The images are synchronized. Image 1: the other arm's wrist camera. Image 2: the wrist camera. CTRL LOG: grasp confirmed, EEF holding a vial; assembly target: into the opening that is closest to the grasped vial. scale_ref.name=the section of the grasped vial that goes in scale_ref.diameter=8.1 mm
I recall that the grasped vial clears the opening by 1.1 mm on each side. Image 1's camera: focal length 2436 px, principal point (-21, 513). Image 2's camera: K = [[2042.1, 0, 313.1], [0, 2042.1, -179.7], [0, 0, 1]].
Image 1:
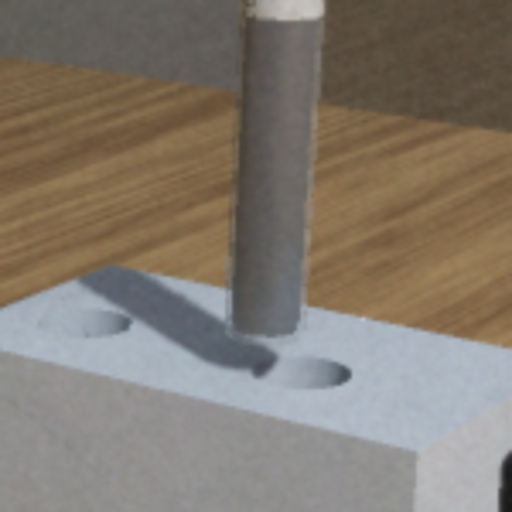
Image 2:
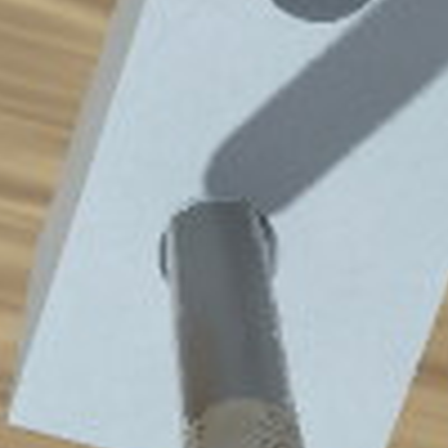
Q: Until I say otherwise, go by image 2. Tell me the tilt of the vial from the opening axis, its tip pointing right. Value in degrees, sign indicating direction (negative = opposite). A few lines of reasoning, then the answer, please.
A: Tip at (213, 232)
30 mm back along its center line: (239, 434)
If it were straight, that would be at (217, 433)
The difference has a component of 22.0 px right
At about 14.87 px/mm, that's 22.0 / 14.87 = 1.5 mm
Its back end leans asin(1.5 / 30) = 3° that way, so its tip points left
So: -3
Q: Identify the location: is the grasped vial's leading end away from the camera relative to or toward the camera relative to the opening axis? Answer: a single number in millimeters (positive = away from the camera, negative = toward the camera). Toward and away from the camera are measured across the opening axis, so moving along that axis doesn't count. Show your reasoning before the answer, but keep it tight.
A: Image 2: tip at (213, 232), opening at (219, 255)
Image 1: tip at (264, 336), opening at (301, 372)
Let g be the gap along the axis, d the offset away from image 2's camera, and s the offset to the right in image 2
s ≈ -0.4 mm
In image 2 it looks -1.8 mm out along the axis: 0.45 g + 0.89 d = -1.8
In image 1 it looks 3.5 mm out along the axis: 0.94 g - 0.07 d + 0.32 s = 3.5
Solving: g = 3.6 mm, d = -3.8 mm
So: -3.8
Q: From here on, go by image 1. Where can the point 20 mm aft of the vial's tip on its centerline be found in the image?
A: (274, 139)
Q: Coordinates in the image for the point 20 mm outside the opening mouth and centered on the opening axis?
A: (309, 179)
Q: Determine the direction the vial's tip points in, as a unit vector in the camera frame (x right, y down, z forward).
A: [-0.01, 0.94, 0.34]
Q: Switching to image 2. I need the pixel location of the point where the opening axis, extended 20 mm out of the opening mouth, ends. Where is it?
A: (222, 379)
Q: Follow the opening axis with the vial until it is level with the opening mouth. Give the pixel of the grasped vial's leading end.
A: (213, 213)
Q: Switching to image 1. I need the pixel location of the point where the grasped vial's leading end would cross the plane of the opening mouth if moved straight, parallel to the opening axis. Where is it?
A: (263, 370)
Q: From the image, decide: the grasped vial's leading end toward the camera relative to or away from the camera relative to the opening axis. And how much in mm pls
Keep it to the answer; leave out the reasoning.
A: 0.4 mm away
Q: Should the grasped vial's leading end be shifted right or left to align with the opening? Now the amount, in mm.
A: 3.9 mm right
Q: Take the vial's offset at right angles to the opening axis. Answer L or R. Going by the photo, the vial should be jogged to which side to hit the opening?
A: R
